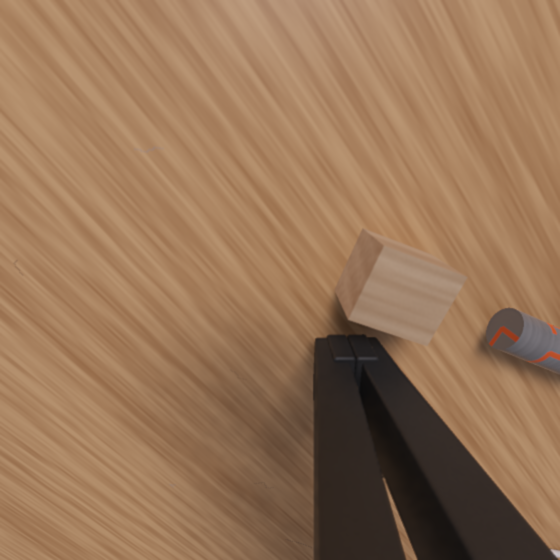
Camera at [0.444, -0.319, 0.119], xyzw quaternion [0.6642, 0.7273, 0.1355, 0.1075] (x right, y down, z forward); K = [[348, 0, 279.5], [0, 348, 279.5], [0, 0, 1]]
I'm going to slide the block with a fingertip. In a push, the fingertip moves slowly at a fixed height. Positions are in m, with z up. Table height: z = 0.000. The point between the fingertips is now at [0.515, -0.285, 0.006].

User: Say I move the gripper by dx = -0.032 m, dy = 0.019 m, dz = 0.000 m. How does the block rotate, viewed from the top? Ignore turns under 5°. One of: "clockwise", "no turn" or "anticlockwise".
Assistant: anticlockwise

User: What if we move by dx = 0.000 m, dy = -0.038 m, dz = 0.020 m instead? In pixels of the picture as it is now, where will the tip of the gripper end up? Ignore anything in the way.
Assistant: [239, 388]

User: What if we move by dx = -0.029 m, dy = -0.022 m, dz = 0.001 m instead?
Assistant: [294, 287]

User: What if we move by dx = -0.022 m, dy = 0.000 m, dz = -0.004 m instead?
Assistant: [351, 303]

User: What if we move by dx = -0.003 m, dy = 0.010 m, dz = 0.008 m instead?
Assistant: [378, 369]

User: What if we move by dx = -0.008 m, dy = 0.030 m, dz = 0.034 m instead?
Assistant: [477, 412]

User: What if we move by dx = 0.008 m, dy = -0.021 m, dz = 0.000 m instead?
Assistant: [286, 376]
